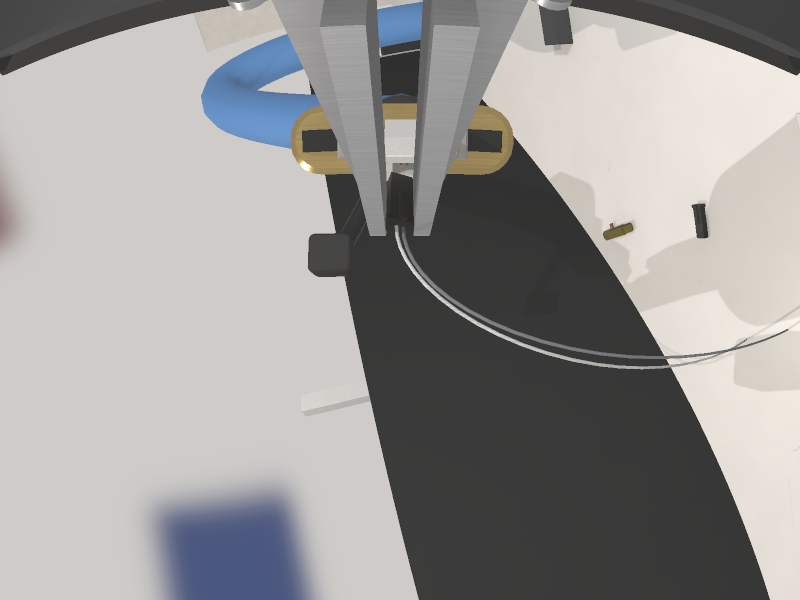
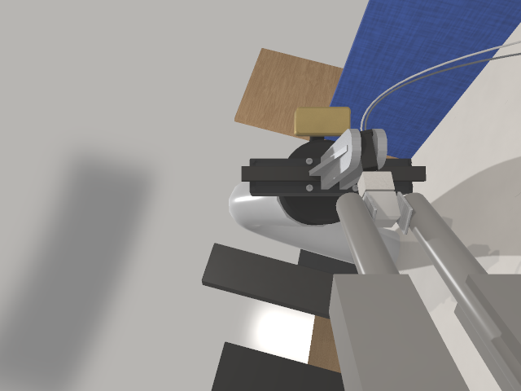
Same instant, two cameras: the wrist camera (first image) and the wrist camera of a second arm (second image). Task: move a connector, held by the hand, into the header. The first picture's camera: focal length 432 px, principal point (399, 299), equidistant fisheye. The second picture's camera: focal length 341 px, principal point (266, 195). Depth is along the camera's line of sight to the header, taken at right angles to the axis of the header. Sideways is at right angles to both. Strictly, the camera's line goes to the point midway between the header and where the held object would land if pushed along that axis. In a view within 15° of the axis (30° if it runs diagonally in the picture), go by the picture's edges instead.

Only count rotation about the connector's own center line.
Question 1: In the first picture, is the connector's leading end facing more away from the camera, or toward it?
away
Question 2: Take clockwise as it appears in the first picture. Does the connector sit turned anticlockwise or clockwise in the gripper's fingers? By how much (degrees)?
19° clockwise
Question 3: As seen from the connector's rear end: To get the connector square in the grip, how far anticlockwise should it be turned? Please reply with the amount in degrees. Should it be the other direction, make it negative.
19
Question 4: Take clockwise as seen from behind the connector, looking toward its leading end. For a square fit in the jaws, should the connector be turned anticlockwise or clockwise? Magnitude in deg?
19° anticlockwise
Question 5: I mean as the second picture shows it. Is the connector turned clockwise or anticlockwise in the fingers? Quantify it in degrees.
19° anticlockwise
